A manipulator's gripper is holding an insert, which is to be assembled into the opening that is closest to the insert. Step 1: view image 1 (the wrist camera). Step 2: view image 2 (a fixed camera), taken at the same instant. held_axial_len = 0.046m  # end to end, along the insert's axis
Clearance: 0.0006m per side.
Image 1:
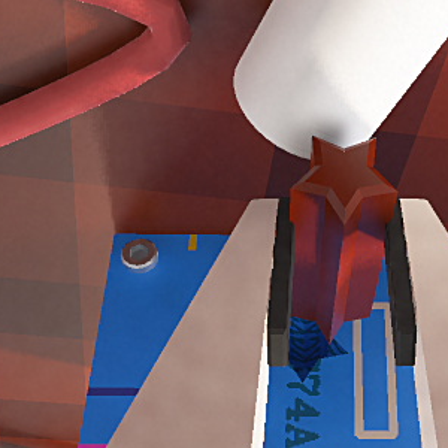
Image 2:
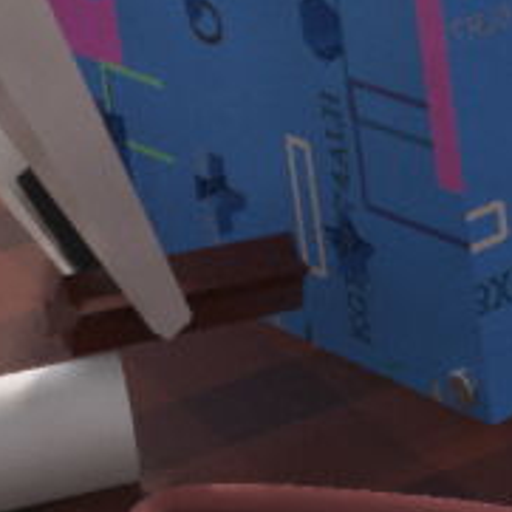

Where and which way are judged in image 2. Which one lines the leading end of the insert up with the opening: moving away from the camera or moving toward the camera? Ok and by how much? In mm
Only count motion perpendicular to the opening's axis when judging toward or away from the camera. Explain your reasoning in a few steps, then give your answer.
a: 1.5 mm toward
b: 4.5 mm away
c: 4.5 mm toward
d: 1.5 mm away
Image 2: tip at x=294, y=269, opening at x=350, y=250
Image 1: tip at x=329, y=306, opening at x=303, y=340
Let g be the gap along the axis, d the offset away from image 2's camera, and s the offset downward in image 2
s ≈ -0.7 mm
In image 2 it looks 10.1 mm out along the axis: 0.87 g + 0.5 d = 10.1
In image 1 it looks 4.4 mm across the axis (right is positive): 0.91 d - 0.42 s = 4.4
Solving: g = 9.0 mm, d = 4.5 mm
Answer: c

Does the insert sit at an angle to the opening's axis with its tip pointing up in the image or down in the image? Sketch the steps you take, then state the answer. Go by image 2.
Tip at x=294, y=269
30 mm back along its center line: x=141, y=300
If it were straight, that would be at x=146, y=330
The difference has a component of 29.7 px up in the image
At about 6.02 px/mm, that's 29.7 / 6.02 = 4.9 mm
Its back end leans asin(4.9 / 30) = 9° that way, so its tip points down in the image
Answer: down

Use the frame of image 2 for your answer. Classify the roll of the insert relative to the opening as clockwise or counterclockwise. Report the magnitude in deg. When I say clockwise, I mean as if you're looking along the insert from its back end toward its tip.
0 deg
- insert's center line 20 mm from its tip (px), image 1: x=334, y=256
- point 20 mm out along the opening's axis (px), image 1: x=302, y=277
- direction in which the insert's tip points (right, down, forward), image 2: [0.75, -0.07, 0.65]
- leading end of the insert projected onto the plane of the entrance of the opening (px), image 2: x=337, y=252
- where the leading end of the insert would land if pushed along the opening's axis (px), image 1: x=328, y=333

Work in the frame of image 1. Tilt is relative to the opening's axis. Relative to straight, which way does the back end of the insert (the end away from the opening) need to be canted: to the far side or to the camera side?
Far side

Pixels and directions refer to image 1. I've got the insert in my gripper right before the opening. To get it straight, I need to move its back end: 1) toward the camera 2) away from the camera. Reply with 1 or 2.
2

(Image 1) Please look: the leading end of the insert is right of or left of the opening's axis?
right

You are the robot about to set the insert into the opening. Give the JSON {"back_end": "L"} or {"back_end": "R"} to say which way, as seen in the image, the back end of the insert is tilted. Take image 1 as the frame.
{"back_end": "R"}

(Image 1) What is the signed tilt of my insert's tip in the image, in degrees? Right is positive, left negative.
-2°

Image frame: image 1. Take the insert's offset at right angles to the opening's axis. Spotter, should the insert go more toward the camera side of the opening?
Yes

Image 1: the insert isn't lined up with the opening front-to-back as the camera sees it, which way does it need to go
forward, toward the camera
